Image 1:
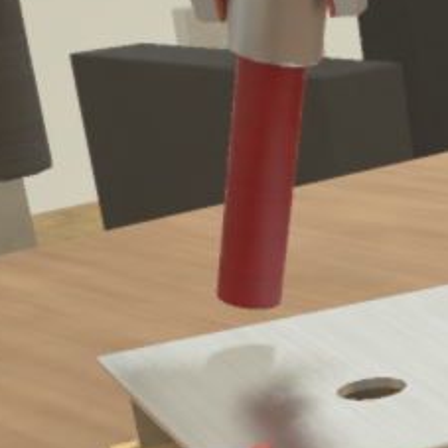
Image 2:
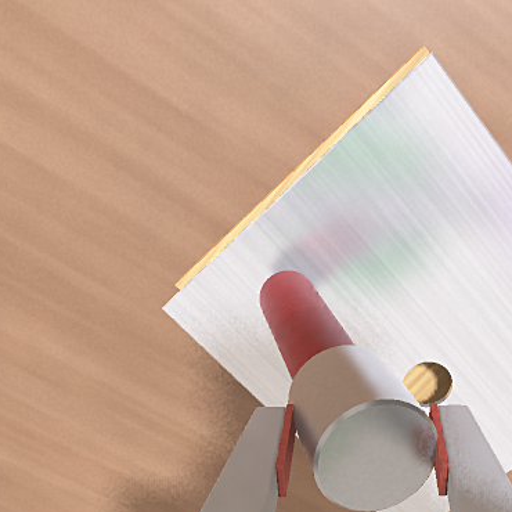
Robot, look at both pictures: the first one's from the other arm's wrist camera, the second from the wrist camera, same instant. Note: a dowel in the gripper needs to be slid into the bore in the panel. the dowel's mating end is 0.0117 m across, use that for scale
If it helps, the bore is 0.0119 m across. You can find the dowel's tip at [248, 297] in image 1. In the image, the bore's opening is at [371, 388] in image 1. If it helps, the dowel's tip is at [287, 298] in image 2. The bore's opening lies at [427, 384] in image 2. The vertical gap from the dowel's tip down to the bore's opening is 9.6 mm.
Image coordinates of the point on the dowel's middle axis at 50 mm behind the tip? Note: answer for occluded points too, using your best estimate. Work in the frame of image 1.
[275, 30]
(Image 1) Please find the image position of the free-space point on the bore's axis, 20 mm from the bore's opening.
[355, 275]
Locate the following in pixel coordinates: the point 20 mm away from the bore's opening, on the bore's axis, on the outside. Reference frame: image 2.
[436, 425]
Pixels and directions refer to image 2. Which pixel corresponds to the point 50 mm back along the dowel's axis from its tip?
[349, 408]
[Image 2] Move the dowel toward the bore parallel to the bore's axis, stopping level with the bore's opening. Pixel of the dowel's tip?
[291, 284]
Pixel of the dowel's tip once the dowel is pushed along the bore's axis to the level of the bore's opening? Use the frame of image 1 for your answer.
[257, 346]
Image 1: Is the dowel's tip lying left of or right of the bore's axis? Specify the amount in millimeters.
Left, 18.6 mm
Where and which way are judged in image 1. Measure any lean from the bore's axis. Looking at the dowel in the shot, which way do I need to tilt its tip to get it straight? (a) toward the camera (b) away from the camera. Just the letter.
a
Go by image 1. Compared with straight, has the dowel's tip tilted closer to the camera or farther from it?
Farther from the camera.
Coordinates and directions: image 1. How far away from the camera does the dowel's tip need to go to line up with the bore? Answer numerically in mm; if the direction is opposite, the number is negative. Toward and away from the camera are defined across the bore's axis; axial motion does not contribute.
-34.7
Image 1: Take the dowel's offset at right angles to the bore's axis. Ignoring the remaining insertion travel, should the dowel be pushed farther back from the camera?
No.
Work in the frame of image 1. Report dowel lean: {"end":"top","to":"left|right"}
{"end":"top","to":"right"}
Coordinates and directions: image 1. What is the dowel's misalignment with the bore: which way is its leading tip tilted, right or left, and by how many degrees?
Left, 13.8 degrees
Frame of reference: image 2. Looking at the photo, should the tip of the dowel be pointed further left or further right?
It should be pointed further right.
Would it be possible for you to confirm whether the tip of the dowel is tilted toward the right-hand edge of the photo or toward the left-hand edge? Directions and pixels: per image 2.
It is tilted toward the left-hand edge.
